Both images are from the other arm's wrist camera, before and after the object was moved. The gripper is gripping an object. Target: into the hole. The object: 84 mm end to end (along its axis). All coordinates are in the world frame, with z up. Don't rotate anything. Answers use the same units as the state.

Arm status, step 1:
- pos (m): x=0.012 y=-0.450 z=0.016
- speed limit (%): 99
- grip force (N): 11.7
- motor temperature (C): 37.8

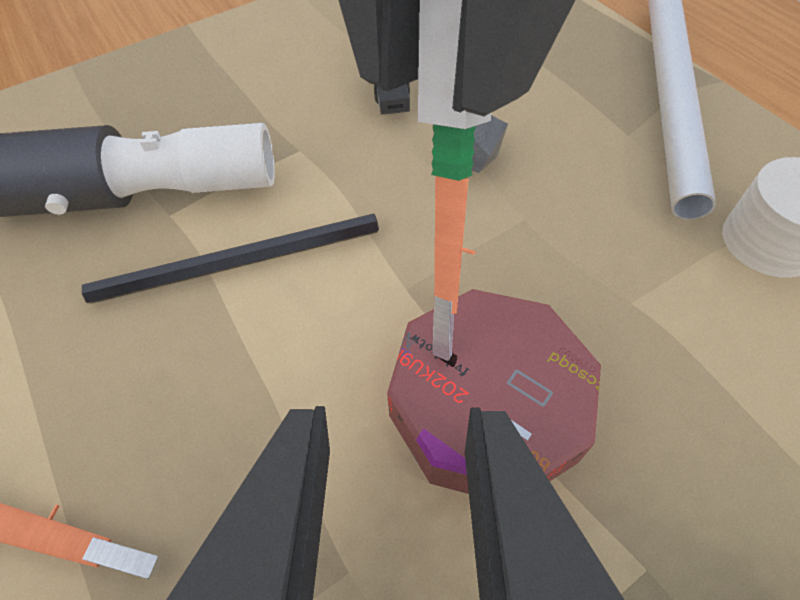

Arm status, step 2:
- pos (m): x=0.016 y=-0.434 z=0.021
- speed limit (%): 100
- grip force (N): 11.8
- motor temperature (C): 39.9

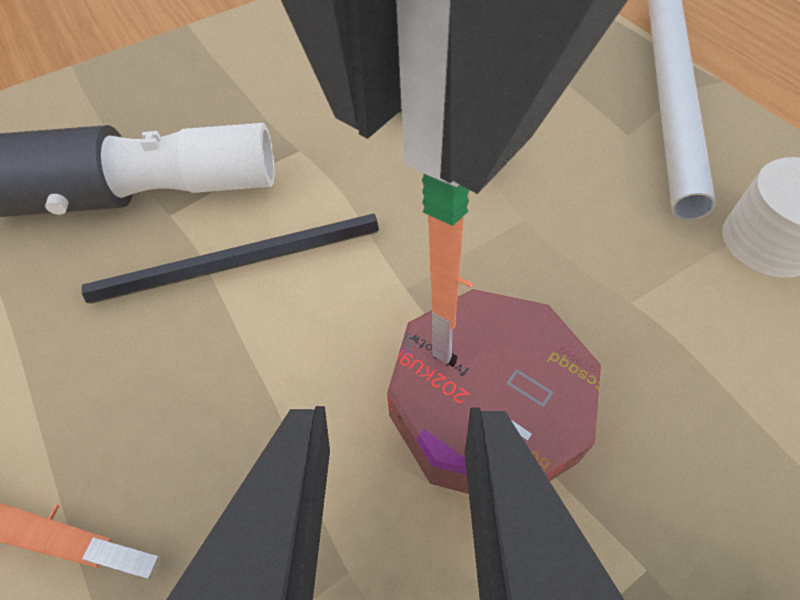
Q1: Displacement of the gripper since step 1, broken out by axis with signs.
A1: x=0.004 y=0.016 z=0.005
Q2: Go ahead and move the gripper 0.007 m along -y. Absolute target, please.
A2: x=0.016 y=-0.441 z=0.021
